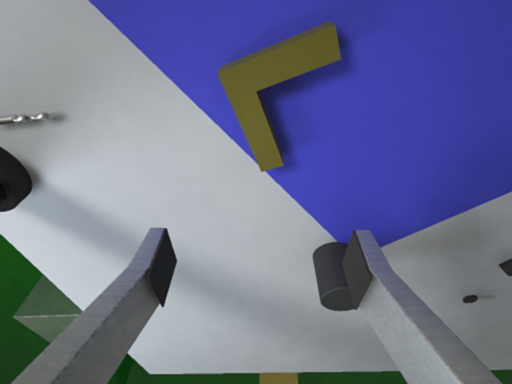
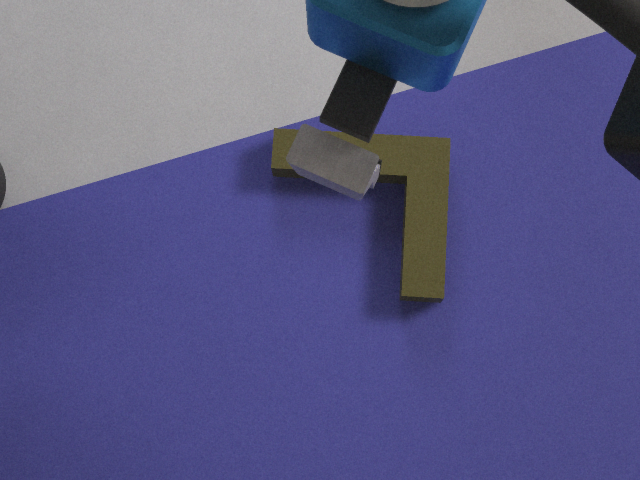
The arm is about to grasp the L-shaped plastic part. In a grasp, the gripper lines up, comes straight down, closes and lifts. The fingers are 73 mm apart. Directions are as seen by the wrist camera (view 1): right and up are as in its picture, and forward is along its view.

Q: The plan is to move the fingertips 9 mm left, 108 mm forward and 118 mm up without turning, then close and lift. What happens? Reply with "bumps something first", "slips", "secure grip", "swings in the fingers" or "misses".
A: bumps something first

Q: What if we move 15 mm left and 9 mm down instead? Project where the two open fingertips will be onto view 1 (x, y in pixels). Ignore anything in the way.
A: (138, 266) and (312, 268)

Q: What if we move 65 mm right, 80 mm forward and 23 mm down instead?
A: (297, 254) and (399, 255)

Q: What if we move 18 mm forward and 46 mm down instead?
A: (184, 331) and (334, 334)

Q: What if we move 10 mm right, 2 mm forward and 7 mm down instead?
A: (197, 260) and (370, 262)
